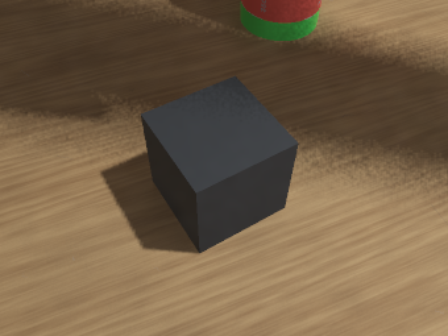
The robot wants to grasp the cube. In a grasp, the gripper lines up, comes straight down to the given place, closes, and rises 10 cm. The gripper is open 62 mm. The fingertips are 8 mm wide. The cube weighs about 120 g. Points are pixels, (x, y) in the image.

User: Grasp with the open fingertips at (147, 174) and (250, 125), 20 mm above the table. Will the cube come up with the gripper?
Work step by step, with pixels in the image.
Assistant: Way in: clear.
The fingers overlap it by 31 mm from their tips.
Width at the pads: 51 mm
Once gripped, the pads press on it head-on.
Weight: about 120 g
Center of mass: (217, 164), 17 mm horizontally from the middle of where it's gripped
The pads can hold that.
Answer: Yes
